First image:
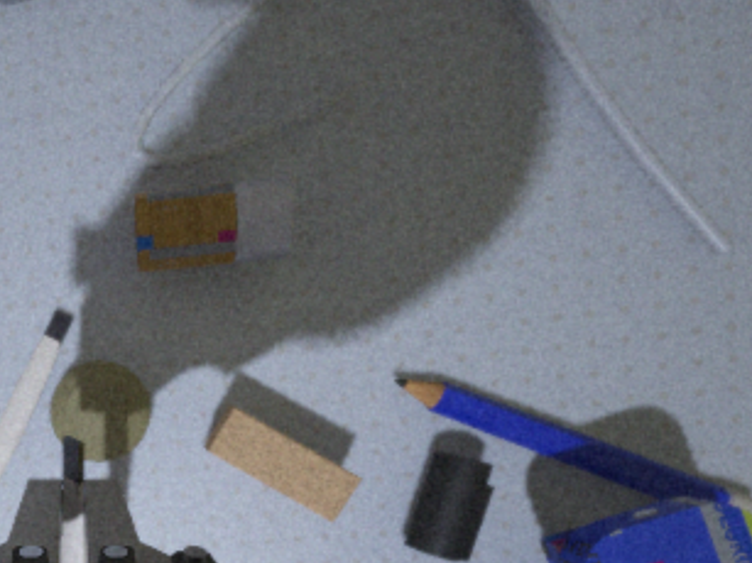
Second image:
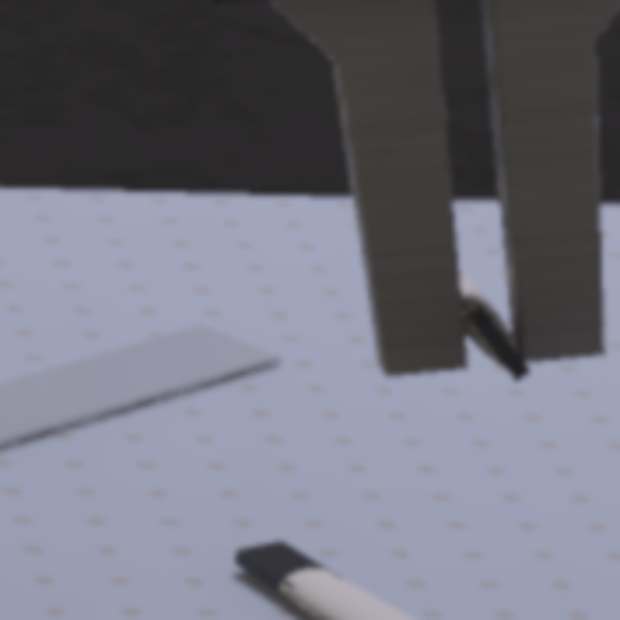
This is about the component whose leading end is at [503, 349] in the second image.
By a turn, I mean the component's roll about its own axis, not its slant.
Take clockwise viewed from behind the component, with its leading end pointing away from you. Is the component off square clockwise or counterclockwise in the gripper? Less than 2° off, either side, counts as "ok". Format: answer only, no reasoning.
clockwise
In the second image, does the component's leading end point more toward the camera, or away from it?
toward
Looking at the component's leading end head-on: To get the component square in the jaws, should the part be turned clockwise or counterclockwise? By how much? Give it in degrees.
clockwise, 31°
